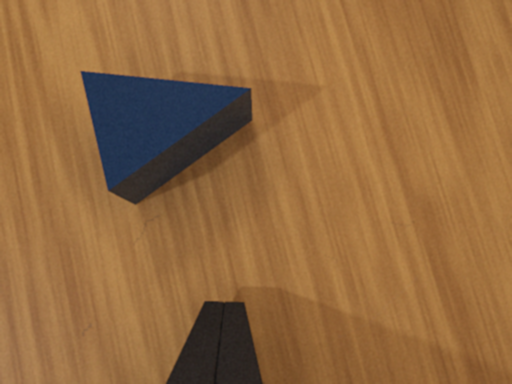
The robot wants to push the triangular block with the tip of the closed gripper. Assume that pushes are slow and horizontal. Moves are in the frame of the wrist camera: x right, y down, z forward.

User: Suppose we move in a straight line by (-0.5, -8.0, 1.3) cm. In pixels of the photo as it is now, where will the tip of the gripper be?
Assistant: (213, 69)

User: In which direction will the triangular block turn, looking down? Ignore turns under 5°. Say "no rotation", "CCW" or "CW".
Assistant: CCW
